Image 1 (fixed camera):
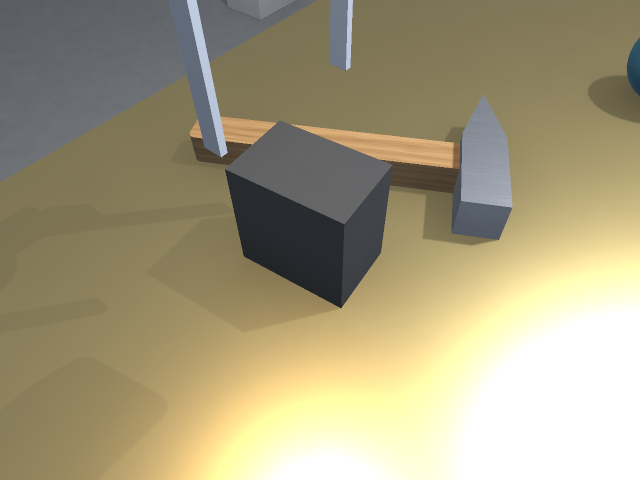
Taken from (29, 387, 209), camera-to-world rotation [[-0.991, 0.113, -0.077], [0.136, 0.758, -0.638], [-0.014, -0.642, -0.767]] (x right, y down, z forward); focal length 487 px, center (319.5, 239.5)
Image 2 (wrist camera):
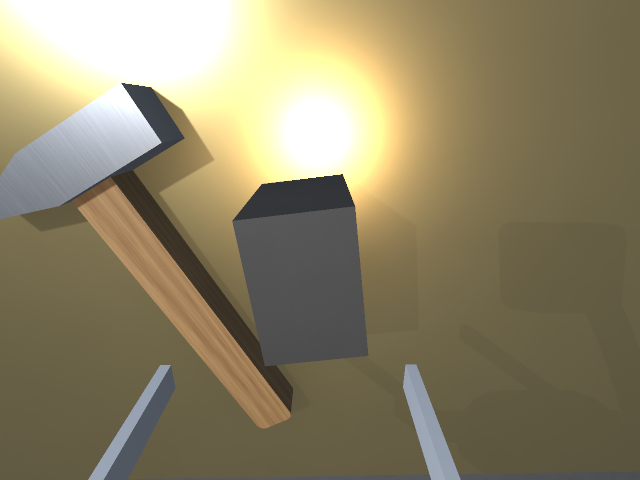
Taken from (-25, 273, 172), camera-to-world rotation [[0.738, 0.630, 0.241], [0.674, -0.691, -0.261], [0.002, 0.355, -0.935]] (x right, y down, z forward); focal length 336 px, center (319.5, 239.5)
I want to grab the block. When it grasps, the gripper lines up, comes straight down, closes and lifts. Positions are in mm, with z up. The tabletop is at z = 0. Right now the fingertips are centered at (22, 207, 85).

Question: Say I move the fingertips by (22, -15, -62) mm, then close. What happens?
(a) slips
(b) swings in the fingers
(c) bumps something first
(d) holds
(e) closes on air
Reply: e

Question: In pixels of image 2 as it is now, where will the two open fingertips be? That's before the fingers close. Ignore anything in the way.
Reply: (240, 328) and (383, 328)

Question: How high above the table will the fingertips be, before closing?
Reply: 23 mm

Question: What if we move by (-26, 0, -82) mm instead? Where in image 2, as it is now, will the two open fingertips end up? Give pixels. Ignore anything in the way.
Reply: (195, 237) and (335, 237)

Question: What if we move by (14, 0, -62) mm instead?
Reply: (246, 300) and (393, 299)

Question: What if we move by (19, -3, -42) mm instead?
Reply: (242, 333) and (405, 333)

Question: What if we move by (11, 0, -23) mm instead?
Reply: (220, 346) and (408, 346)

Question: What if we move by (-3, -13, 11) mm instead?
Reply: (125, 420) and (372, 420)

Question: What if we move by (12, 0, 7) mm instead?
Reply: (197, 411) and (435, 411)

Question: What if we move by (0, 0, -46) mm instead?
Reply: (214, 301) and (379, 300)
